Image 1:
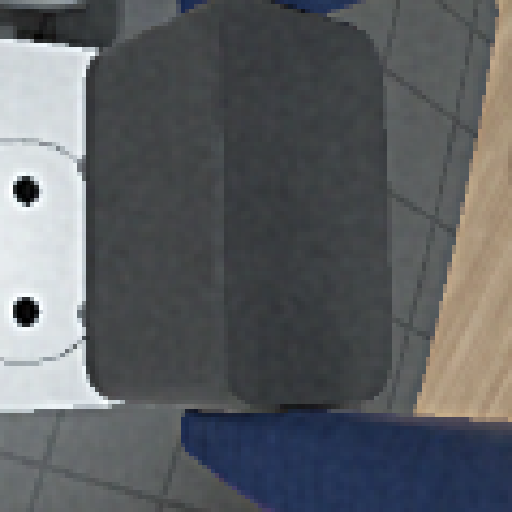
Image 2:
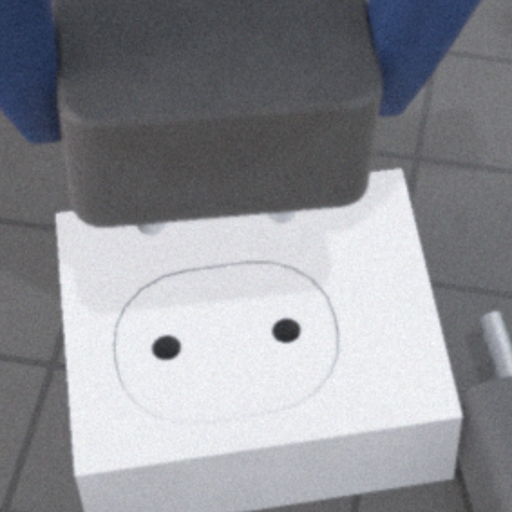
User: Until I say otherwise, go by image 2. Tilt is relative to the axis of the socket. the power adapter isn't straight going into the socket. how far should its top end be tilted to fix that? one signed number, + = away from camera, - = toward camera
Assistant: +2°
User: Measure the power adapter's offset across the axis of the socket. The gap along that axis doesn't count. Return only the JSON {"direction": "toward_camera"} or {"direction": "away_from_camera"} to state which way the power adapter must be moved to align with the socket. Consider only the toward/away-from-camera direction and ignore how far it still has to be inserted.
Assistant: {"direction": "toward_camera"}
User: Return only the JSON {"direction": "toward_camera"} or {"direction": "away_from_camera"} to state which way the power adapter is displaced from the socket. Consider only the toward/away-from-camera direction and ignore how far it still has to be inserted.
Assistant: {"direction": "away_from_camera"}
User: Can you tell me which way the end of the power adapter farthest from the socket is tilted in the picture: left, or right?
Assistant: Right
